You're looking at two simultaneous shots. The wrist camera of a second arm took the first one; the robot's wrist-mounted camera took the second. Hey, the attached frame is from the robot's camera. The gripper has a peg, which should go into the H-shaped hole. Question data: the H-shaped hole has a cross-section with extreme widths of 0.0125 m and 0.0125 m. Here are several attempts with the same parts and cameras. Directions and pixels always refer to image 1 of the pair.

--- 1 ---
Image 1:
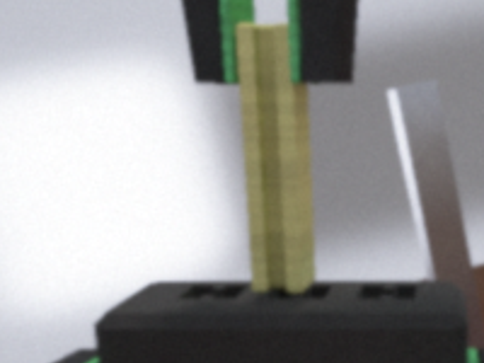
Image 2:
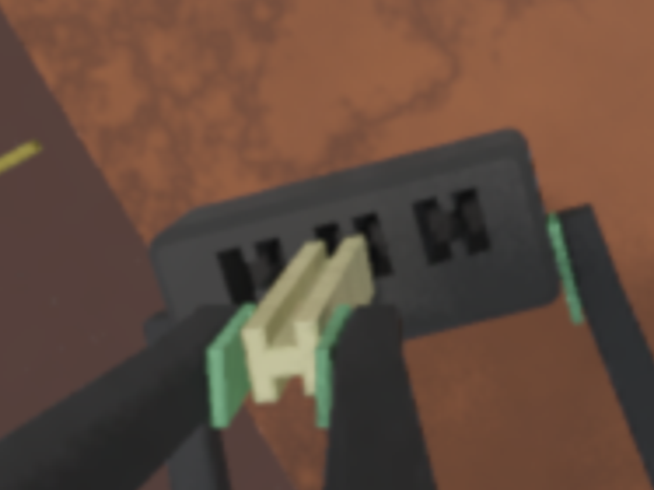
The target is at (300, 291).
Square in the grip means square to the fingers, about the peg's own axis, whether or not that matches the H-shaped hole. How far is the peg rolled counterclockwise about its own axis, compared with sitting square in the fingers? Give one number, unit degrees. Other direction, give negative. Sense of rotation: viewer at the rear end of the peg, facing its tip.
8.2
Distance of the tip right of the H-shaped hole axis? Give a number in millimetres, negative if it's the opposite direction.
-3
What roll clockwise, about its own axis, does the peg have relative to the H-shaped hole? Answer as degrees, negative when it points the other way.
6.0
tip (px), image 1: (284, 287)
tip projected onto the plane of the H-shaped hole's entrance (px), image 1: (285, 293)

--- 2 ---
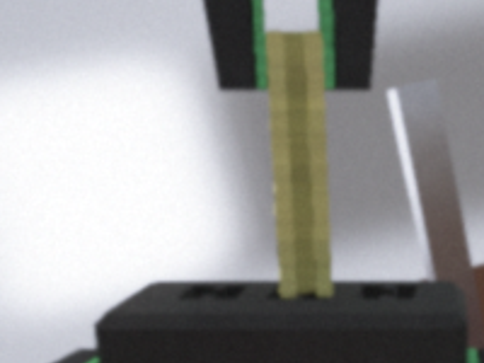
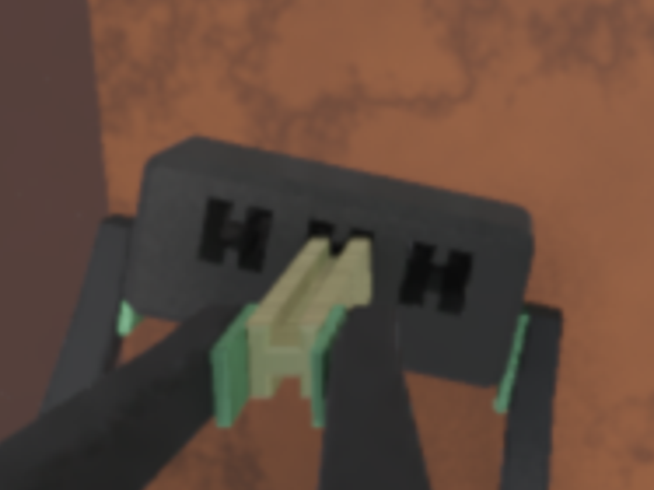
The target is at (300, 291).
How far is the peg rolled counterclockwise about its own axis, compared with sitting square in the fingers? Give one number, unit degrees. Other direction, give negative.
0.0
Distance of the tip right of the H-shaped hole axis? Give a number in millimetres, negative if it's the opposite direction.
1
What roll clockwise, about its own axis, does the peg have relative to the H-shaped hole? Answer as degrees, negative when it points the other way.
-12.7
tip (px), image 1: (305, 292)
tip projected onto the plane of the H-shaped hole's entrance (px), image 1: (305, 293)

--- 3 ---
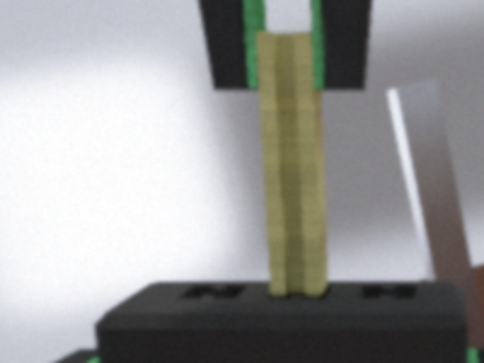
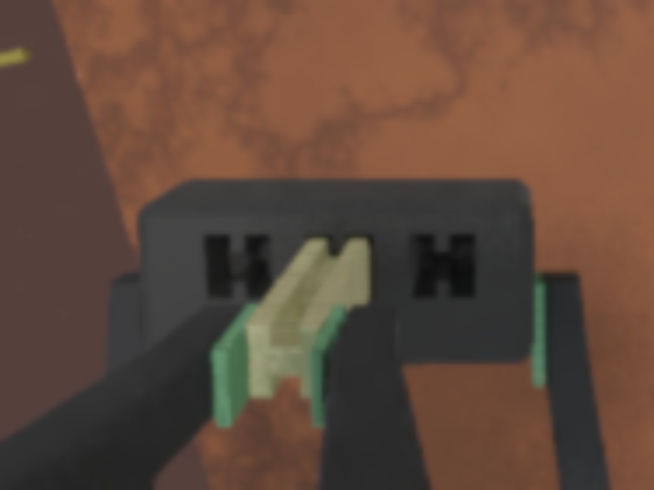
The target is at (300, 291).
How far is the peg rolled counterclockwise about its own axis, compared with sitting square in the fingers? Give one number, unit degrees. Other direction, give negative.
0.0
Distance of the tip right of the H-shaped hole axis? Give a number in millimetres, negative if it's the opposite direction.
0
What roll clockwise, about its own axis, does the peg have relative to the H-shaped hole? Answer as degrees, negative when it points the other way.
0.0
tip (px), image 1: (300, 291)
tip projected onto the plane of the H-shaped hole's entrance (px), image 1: (300, 291)

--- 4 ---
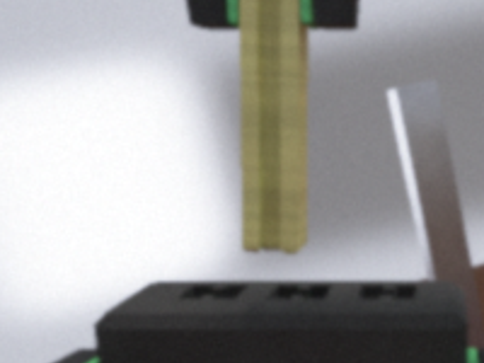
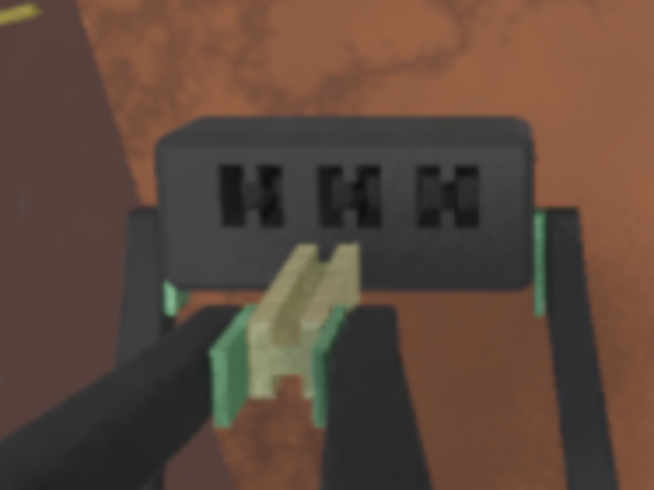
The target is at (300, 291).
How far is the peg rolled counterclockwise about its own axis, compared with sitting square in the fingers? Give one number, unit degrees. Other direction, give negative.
0.0
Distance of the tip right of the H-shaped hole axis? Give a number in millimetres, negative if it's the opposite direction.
-5
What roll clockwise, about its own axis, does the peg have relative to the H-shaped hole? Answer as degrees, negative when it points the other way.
-0.3
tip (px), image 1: (275, 249)
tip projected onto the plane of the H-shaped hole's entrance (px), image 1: (278, 305)

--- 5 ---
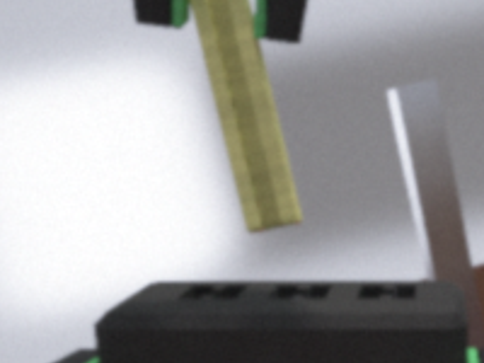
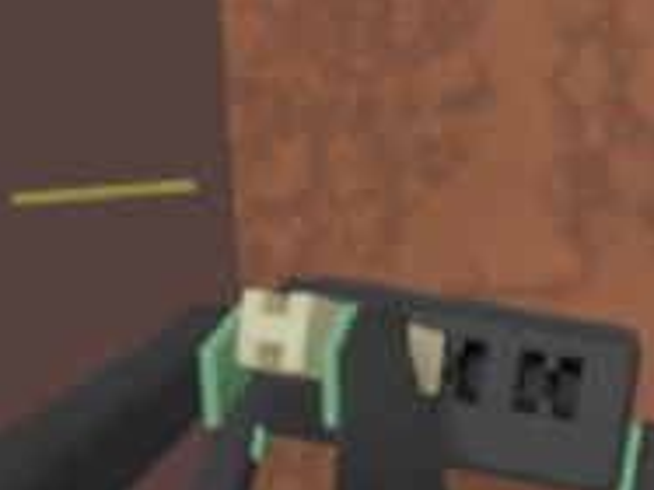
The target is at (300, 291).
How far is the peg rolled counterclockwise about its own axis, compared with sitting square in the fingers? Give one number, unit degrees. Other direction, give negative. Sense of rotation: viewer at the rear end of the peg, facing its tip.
-6.6
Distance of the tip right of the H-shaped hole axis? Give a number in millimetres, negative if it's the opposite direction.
-5
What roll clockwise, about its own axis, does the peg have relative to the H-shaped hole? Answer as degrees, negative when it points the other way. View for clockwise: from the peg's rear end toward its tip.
-5.2
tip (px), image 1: (276, 227)
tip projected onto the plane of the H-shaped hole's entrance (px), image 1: (279, 289)

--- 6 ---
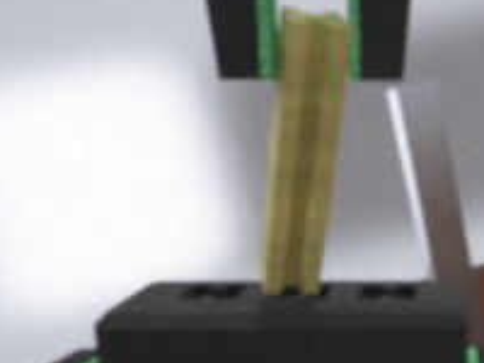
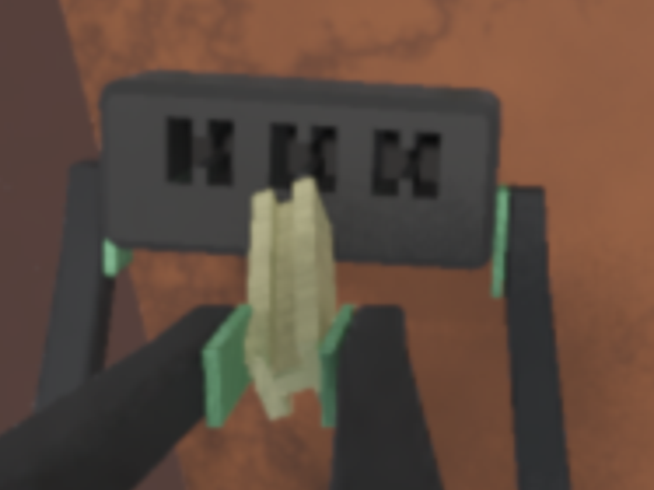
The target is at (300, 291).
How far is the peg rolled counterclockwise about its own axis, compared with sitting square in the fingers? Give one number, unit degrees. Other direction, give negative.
13.9
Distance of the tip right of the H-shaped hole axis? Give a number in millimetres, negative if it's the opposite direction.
-3
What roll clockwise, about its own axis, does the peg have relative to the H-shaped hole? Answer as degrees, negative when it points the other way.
-18.9
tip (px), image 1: (287, 282)
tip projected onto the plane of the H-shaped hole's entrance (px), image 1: (288, 302)
